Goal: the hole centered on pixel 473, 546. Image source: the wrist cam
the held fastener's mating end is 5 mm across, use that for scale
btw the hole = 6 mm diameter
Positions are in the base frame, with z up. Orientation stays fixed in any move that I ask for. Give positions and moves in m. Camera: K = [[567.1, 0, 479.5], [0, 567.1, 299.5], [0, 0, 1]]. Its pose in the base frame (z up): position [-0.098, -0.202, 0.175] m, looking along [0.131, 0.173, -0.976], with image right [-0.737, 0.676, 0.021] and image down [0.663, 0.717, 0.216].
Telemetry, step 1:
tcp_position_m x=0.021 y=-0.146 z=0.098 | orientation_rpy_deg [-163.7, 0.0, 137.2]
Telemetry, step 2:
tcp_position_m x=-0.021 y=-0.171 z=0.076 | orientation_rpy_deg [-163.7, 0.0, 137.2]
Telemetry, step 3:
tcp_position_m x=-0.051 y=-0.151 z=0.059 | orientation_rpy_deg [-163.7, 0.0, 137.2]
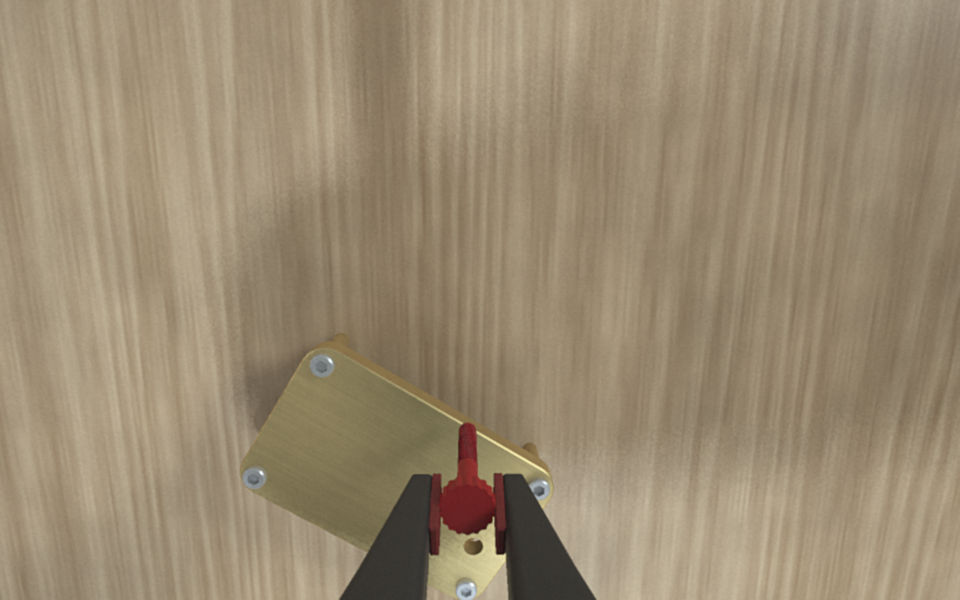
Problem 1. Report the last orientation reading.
[-163.7, 0.0, 137.2]
